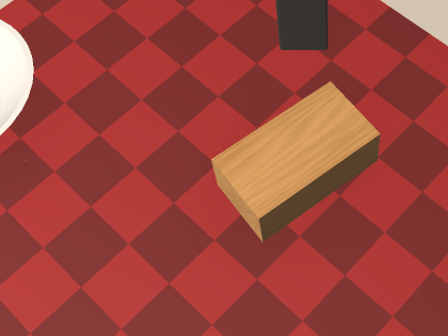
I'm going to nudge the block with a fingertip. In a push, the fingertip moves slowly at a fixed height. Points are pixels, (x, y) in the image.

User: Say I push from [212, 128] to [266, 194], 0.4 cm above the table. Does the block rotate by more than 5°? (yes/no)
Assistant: yes
